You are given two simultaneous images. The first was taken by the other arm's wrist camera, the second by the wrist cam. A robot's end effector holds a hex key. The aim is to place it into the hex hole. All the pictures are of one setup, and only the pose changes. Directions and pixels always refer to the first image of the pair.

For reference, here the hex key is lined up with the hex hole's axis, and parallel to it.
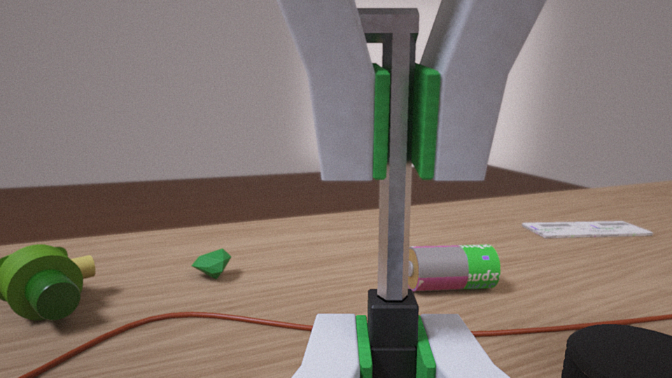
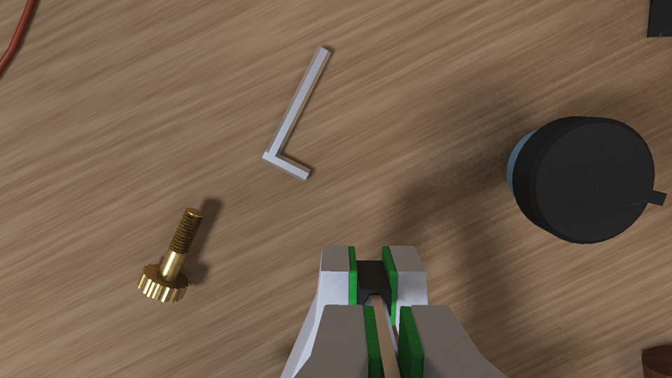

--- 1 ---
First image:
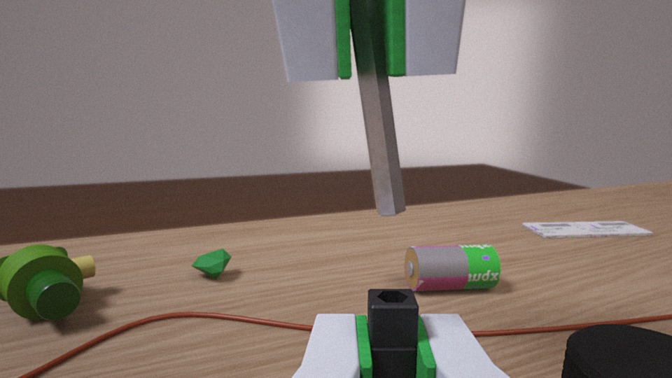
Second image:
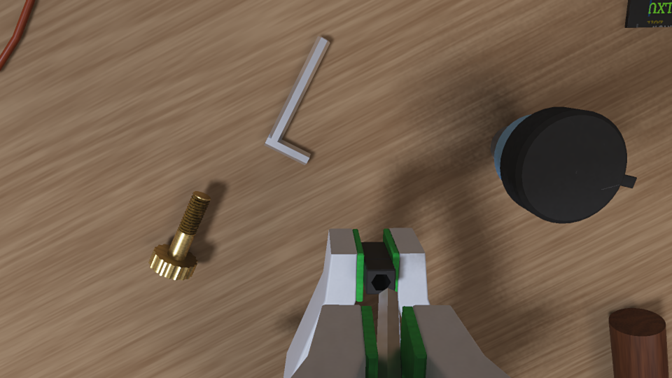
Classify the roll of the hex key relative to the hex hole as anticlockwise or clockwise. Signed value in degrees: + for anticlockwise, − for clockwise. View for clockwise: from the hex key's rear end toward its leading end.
-22
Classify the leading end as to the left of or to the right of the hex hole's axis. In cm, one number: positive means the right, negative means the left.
-0.06

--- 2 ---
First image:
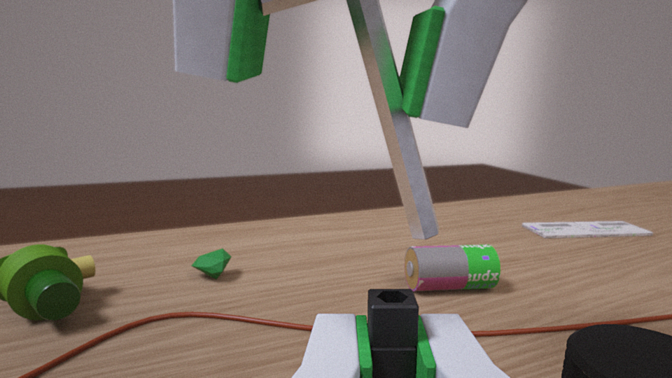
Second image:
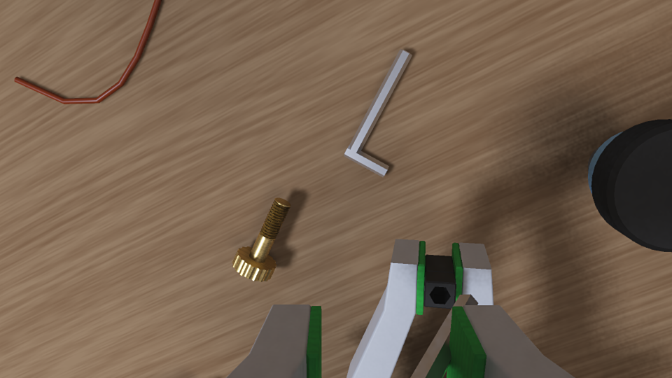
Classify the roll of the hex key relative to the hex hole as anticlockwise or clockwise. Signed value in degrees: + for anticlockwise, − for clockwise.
15
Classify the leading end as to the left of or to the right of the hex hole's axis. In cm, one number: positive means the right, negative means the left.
0.59
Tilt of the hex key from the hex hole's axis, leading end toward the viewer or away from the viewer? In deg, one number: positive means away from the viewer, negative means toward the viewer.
5

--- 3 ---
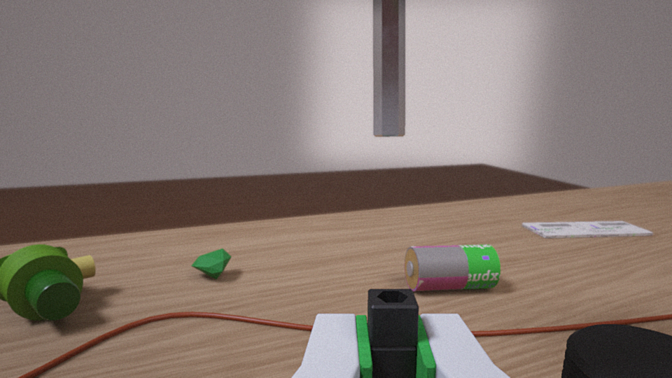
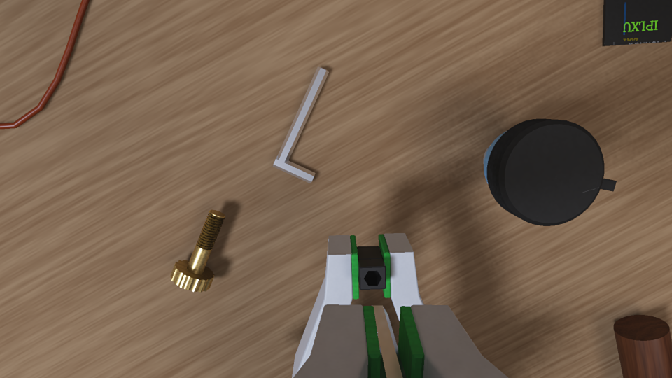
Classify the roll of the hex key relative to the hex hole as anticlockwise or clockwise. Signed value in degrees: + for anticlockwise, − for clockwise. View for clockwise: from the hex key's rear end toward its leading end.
-2
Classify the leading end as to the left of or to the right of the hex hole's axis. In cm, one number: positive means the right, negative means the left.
-0.13
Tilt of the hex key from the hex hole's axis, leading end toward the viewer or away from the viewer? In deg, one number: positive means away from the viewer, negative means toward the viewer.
-6
